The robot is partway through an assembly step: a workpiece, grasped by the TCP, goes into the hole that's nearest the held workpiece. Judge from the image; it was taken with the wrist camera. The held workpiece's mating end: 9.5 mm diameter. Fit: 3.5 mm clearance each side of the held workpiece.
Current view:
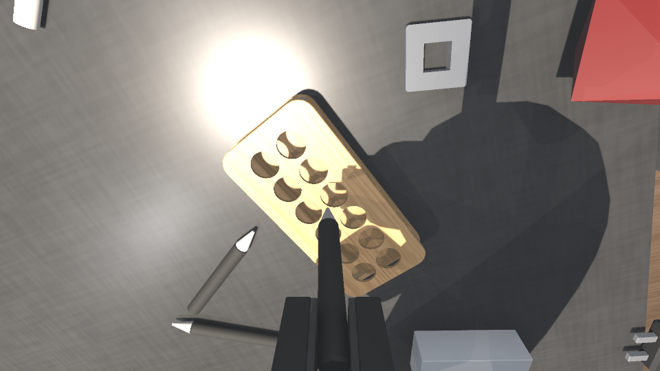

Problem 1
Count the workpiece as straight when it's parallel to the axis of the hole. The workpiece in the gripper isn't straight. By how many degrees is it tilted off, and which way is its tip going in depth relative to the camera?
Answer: 3°, tip toward the camera
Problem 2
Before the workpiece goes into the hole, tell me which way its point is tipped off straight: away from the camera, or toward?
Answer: Toward
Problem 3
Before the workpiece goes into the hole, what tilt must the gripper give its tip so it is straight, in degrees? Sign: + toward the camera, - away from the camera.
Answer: -3°
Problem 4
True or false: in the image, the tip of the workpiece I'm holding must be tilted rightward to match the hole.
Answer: True
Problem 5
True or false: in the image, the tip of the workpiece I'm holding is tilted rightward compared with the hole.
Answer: False
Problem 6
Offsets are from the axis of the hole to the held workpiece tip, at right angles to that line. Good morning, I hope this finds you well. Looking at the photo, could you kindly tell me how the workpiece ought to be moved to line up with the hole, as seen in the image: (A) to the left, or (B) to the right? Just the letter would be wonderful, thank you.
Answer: B
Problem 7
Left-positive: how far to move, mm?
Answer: -3.6 mm
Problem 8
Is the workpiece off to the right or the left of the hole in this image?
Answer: The left
